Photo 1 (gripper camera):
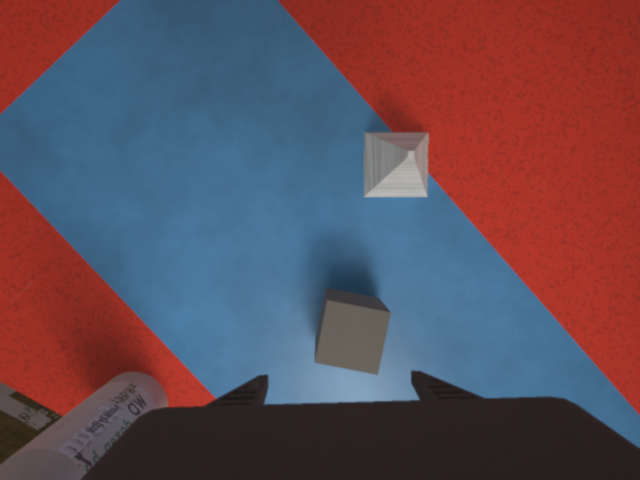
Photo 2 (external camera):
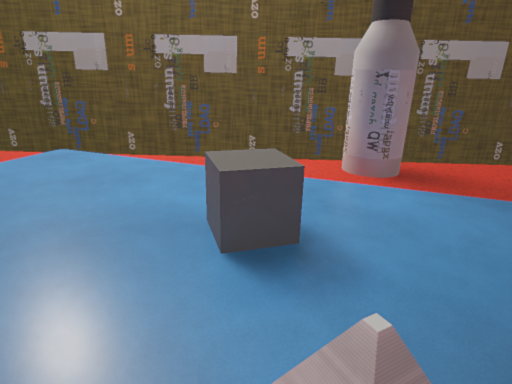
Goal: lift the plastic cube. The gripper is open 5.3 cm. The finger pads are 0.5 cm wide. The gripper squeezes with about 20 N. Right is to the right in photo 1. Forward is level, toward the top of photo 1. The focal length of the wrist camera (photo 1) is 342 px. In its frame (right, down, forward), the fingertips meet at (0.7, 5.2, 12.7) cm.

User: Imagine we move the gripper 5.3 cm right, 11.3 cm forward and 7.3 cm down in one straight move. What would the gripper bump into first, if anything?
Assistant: Nothing

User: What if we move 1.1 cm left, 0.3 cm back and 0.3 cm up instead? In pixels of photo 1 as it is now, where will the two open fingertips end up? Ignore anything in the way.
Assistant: (236, 393) and (382, 389)
